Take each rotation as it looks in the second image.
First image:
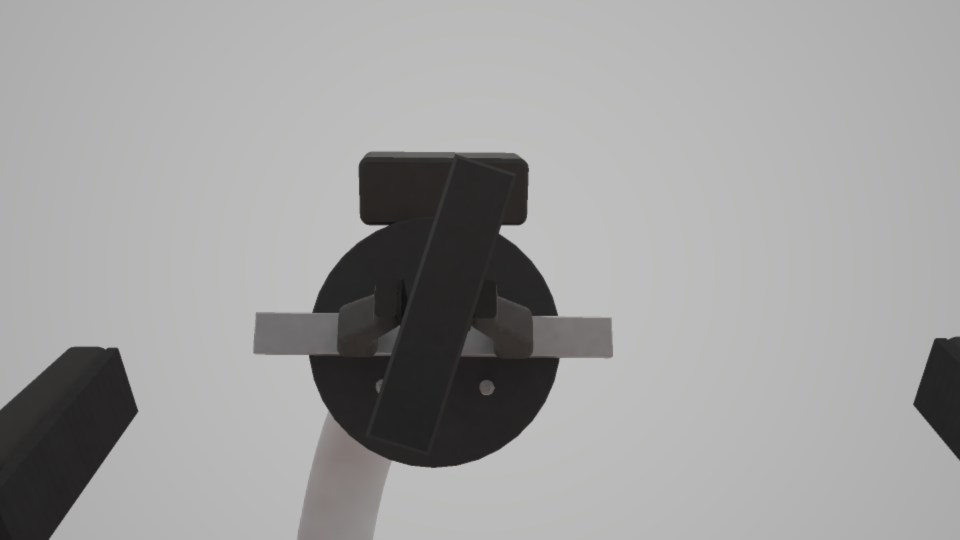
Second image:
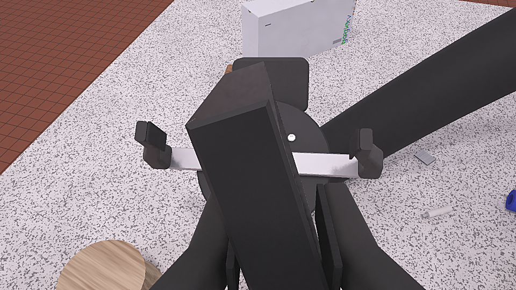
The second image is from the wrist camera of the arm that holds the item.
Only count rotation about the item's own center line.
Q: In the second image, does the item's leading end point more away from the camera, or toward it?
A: Away

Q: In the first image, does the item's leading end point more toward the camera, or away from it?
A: Toward

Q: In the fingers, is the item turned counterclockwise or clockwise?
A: Counterclockwise

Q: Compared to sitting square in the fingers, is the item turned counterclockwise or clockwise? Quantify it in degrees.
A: Counterclockwise, 17°
